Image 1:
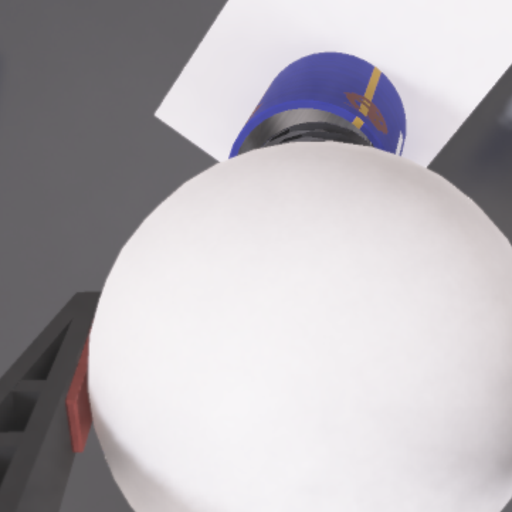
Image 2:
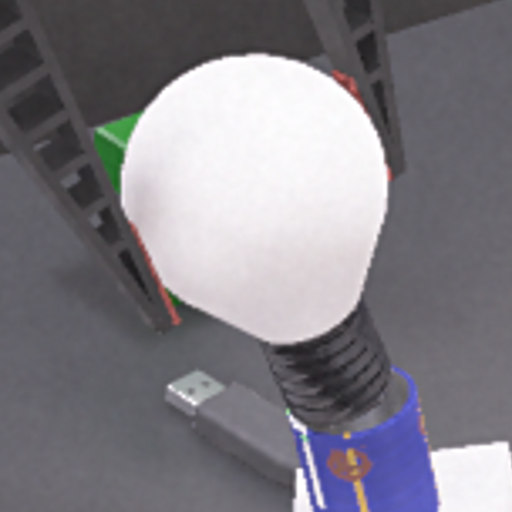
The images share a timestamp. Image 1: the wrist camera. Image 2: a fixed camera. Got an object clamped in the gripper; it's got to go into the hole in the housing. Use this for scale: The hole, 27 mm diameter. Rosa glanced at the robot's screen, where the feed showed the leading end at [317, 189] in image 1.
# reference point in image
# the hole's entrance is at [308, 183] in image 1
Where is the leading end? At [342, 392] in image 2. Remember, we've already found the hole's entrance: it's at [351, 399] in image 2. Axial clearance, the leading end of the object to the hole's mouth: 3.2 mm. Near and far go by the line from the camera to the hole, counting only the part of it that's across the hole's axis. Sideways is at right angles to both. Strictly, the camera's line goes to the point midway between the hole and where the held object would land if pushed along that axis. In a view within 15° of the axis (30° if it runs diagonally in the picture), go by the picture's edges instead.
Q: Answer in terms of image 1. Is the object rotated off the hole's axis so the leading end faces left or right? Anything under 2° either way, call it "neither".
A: Left
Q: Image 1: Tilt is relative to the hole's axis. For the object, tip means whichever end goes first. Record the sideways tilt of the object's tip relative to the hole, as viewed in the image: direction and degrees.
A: Left, 8°
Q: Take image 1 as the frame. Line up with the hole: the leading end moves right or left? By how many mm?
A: 1.8 mm left
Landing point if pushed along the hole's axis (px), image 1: [319, 183]
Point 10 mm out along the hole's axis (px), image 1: [300, 204]
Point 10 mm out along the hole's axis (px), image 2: [343, 363]
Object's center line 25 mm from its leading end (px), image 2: [305, 308]
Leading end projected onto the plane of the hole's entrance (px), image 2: [344, 403]
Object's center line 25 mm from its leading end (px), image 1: [317, 252]
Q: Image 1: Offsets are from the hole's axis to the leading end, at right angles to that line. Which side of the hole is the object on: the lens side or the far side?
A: the lens side
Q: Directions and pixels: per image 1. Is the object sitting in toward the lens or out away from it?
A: in
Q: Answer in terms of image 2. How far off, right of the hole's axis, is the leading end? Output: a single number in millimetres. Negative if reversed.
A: -1.7
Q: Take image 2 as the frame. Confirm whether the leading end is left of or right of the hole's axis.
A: Left
